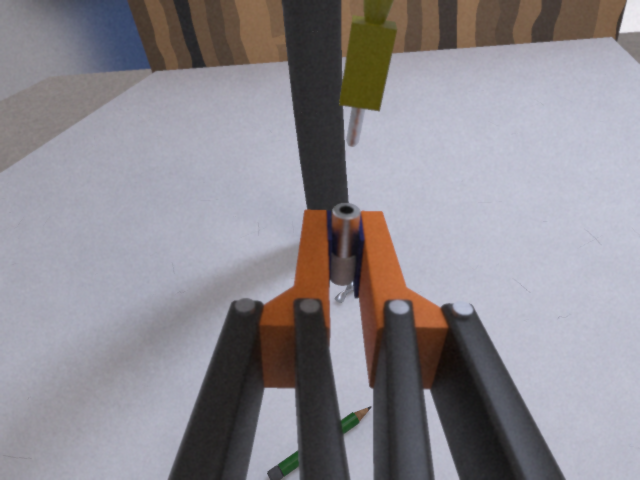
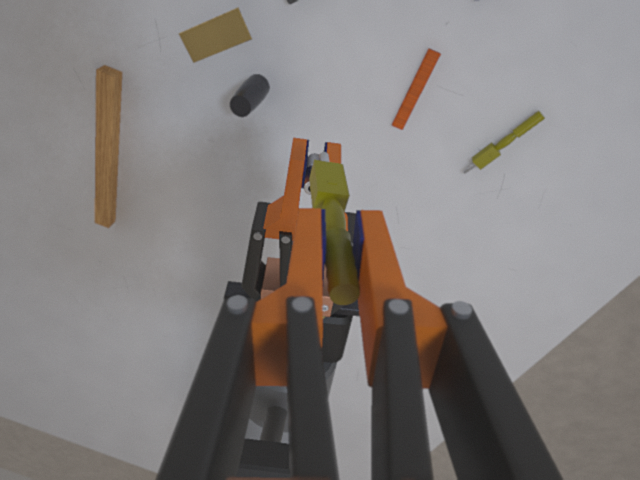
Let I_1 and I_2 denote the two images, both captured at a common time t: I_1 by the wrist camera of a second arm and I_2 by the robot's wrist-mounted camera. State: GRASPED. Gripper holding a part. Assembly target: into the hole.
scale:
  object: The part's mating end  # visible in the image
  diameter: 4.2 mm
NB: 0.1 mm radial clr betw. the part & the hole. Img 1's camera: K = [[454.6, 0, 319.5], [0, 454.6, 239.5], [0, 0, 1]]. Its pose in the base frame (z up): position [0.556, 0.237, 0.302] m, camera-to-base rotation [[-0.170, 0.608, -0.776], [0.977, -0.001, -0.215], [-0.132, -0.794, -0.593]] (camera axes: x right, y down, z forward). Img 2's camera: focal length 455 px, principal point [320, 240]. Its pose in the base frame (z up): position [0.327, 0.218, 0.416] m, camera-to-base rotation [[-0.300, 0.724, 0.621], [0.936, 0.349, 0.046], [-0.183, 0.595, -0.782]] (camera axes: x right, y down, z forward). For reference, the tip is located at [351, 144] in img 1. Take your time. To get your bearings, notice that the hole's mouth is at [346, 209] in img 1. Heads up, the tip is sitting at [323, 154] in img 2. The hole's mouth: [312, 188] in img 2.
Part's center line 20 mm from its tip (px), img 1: [363, 83]
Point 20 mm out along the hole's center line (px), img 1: [351, 147]
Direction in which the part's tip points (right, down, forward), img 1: [-0.13, 0.79, 0.61]
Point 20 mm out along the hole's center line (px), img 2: [310, 213]
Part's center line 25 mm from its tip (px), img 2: [328, 186]
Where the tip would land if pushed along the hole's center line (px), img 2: [324, 145]
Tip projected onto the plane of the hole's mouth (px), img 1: [350, 168]

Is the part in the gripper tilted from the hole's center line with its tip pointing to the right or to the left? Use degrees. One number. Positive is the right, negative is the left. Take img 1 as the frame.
-6

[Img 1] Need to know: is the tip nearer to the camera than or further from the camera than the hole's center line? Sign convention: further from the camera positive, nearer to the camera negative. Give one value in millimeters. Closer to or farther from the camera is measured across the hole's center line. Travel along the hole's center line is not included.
+24.4

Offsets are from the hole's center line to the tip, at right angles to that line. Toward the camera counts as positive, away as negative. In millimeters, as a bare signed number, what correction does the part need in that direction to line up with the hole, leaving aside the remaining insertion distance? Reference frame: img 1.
24.4

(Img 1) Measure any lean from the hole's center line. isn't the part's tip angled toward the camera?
yes

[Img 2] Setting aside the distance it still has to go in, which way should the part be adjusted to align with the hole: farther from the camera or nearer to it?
Farther
